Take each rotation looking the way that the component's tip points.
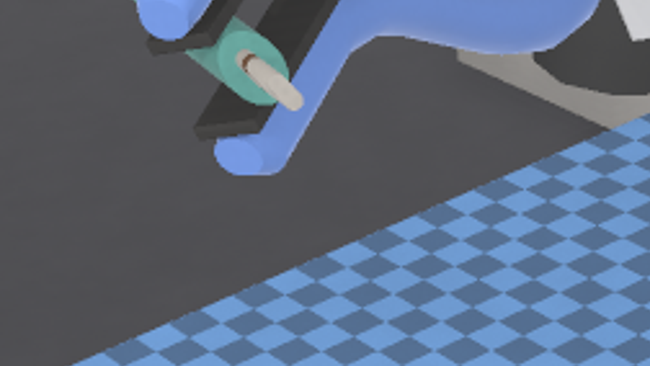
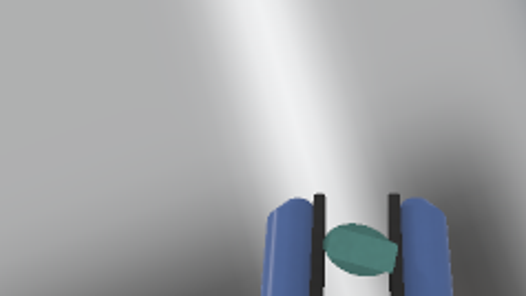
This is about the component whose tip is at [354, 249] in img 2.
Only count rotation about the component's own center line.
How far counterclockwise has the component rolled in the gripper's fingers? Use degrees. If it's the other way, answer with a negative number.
-14
